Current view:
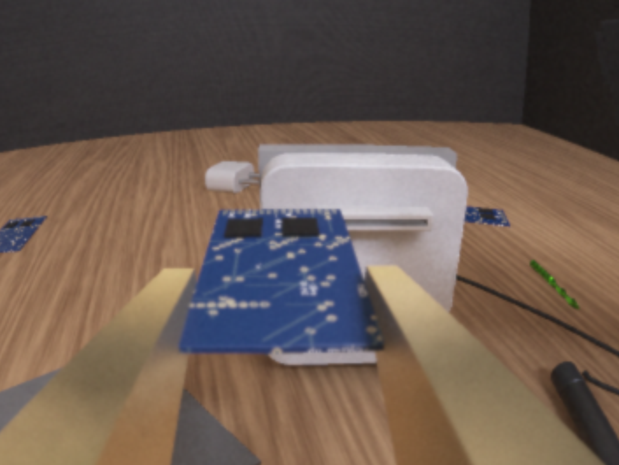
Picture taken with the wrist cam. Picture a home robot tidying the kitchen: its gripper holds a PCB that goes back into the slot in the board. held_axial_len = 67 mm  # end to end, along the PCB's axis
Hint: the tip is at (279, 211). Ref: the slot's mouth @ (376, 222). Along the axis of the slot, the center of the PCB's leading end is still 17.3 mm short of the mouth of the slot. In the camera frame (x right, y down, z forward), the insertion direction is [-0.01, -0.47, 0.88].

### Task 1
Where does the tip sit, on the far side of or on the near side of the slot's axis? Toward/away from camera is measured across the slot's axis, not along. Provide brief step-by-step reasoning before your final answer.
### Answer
Tip at (279, 211), slot at (376, 222)
Gap along the axis ≈ 17.3 mm
Pushed straight in, it lands at (279, 193)
Its miss has a component of 54.4 px to the near side
Scale that way ≈ 2.98 px/mm
Offset = 54.4 / 2.98 = 18.3 mm
=> near side
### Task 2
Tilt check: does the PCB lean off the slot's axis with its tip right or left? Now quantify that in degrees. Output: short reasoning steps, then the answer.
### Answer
Tip at (279, 211)
50 mm back along its center line: (280, 298)
If it were straight, that would be at (280, 298)
The difference has a component of 0.0 px left
At about 5.17 px/mm, that's 0.0 / 5.17 = 0.0 mm
Its back end leans asin(0.0 / 50) = 0° that way
=> 0 degrees
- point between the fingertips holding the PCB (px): (280, 282)
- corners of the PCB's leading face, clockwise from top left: (219, 209), (340, 208), (340, 213), (219, 215)
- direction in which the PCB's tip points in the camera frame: [-0.01, -0.47, 0.88]
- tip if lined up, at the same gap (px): (386, 243)
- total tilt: 0 degrees
